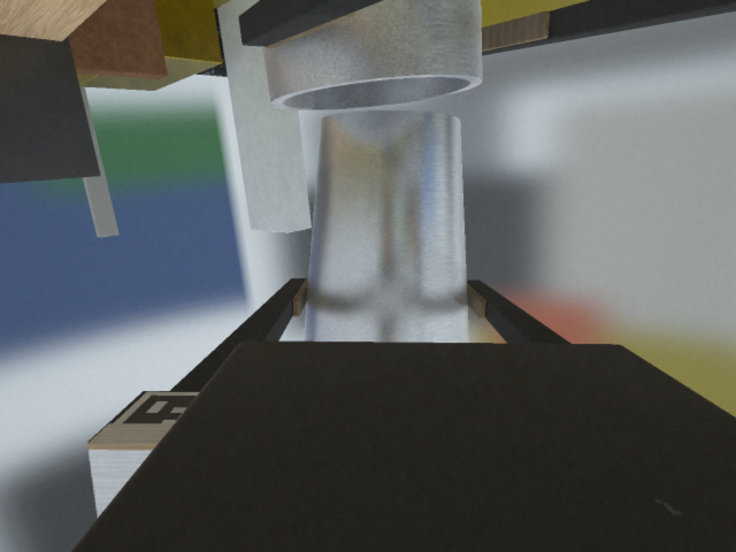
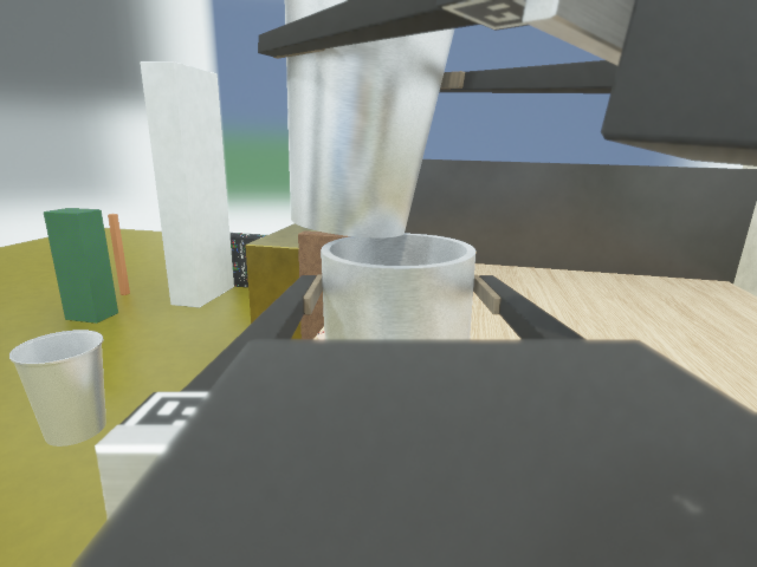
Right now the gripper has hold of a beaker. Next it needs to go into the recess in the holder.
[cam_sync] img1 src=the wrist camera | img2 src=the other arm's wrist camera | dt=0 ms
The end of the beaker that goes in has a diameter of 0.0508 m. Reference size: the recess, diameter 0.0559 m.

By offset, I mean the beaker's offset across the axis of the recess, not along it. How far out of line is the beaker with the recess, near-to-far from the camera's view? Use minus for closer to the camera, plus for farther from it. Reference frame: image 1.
+29.0 mm
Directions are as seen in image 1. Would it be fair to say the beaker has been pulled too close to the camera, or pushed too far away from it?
pushed
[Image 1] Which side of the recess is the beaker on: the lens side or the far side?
the far side
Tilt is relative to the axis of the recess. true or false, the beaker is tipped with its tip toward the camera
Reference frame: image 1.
false
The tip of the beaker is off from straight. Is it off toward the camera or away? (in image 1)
away
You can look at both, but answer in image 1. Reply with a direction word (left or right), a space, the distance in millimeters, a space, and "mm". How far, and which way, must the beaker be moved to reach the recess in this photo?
left 4.1 mm
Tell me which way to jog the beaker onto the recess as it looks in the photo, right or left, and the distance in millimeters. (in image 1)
Left, 4.1 millimeters
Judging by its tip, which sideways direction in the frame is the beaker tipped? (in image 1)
Right
